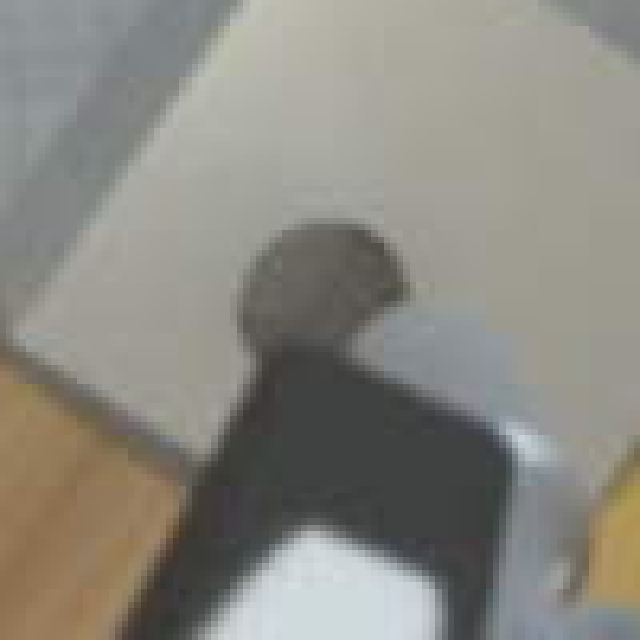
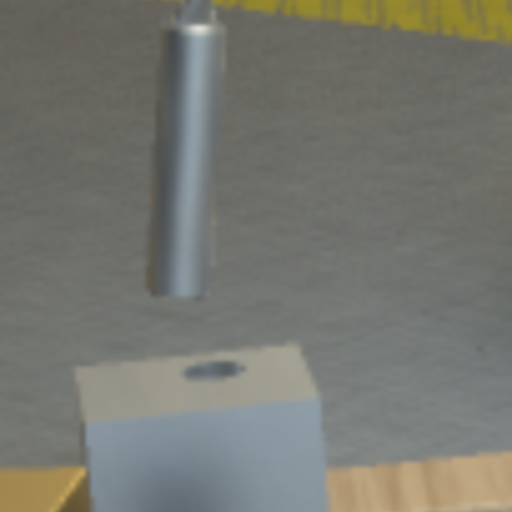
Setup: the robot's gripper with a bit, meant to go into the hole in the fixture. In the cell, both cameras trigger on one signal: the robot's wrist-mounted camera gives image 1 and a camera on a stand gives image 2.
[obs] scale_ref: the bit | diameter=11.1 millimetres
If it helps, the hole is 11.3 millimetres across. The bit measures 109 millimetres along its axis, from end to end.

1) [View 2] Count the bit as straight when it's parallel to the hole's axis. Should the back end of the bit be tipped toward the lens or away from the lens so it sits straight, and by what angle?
Toward the lens, 2°
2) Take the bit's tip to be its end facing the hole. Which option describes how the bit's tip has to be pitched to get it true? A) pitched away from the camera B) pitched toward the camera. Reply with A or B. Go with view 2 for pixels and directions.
A
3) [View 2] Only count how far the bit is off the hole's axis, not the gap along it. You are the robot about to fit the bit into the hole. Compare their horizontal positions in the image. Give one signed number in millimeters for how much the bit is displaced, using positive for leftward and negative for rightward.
+5 mm
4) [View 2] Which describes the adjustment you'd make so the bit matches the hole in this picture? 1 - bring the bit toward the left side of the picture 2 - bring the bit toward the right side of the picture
2
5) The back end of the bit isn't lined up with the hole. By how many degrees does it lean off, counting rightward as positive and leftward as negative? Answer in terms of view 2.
+8°
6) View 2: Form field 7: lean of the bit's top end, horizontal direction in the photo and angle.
Right, 8°
